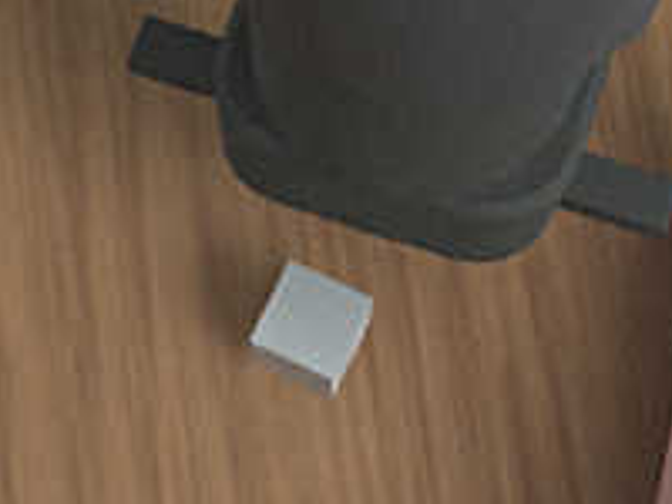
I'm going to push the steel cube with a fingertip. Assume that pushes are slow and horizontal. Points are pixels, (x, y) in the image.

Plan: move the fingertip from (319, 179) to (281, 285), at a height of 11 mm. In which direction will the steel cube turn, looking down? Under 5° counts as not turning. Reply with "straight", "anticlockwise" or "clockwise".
anticlockwise
